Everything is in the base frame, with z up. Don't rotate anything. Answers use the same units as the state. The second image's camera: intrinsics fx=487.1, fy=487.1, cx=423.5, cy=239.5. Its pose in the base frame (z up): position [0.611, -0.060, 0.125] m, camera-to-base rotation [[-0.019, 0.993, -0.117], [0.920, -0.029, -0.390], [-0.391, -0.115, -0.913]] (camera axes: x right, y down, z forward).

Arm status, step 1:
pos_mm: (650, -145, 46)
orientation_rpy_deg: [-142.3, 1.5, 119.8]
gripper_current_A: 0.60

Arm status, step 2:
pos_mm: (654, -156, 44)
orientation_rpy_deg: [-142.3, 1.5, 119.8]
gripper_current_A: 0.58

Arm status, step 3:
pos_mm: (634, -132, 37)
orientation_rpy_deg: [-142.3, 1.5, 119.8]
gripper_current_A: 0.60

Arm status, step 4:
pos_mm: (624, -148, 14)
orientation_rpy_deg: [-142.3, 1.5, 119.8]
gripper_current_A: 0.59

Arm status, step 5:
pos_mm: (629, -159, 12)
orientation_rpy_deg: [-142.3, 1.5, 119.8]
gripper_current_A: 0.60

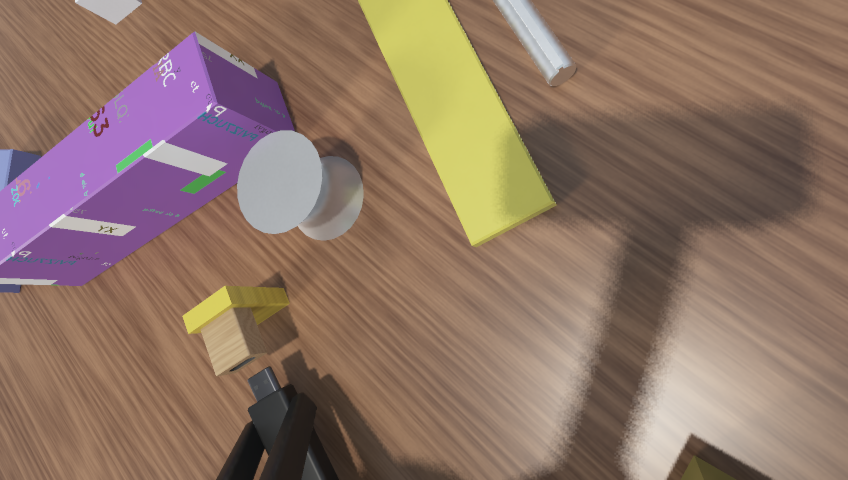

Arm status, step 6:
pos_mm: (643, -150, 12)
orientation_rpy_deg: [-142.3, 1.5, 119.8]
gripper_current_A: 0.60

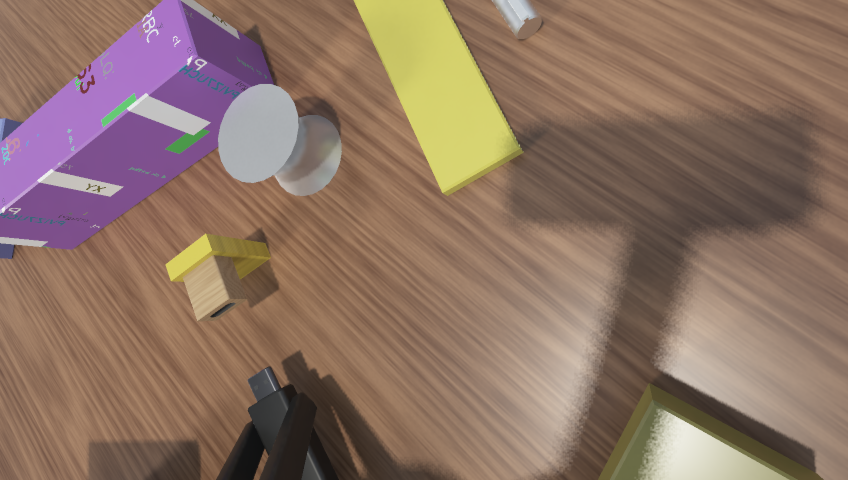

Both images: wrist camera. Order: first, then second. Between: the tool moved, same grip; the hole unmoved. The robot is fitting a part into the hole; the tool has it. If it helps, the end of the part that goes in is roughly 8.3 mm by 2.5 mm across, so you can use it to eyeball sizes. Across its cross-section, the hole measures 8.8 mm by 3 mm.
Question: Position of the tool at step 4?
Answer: (624, -148, 14)
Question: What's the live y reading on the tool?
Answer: -150
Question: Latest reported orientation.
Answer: [-142.3, 1.5, 119.8]
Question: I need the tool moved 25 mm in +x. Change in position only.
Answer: (25, 0, 0)
